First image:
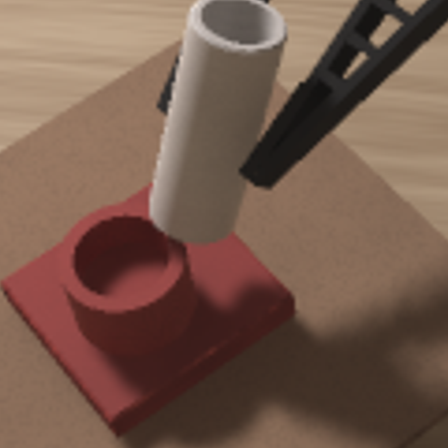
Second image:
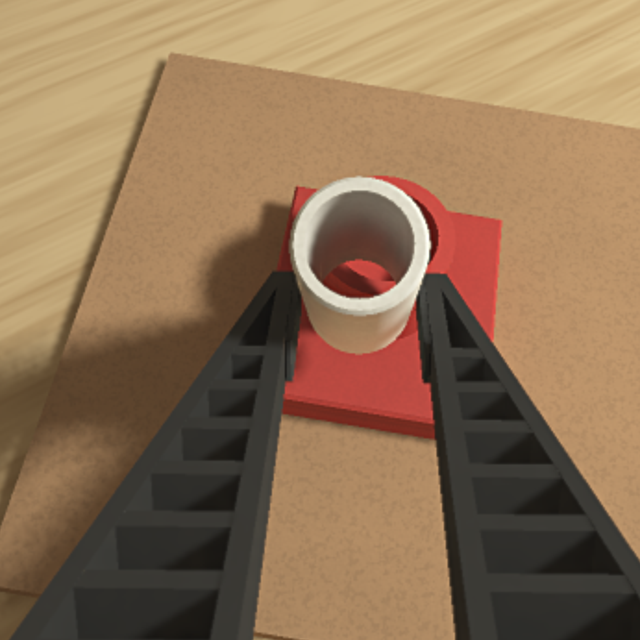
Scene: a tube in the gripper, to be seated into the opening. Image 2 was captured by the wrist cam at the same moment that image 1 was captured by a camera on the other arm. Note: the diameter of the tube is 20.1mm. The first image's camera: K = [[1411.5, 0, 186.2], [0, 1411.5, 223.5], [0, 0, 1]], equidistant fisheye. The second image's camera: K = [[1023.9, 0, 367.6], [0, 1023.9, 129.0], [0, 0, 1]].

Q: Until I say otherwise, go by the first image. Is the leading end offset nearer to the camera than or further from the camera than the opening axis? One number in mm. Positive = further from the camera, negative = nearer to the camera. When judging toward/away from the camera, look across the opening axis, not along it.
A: 4.6
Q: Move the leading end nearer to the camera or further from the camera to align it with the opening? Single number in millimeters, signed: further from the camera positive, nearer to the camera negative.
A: -4.6
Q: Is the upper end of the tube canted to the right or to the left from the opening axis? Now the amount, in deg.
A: 18° right
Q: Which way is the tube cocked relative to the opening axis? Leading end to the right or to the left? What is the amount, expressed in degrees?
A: 18° left
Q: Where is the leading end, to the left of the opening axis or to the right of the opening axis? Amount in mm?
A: 17.8 mm right
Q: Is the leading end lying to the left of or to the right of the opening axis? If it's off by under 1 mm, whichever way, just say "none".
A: Right
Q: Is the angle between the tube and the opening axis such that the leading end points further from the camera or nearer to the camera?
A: Nearer
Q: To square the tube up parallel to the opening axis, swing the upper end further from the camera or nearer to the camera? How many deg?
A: 7° nearer
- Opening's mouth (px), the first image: (121, 255)
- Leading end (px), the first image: (193, 211)
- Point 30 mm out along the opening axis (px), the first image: (98, 175)
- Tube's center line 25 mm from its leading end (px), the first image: (213, 127)
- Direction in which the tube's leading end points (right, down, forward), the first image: [-0.17, 0.71, 0.68]
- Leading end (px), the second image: (358, 300)
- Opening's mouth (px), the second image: (385, 233)
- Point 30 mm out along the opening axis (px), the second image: (401, 147)
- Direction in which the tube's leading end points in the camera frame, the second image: [-0.01, 0.31, 0.95]
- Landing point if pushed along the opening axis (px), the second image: (357, 309)
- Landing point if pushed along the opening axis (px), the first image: (194, 221)
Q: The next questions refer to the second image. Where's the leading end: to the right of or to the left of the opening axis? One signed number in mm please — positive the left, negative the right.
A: 3.0
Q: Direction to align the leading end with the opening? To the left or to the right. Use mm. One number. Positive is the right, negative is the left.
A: 3.0
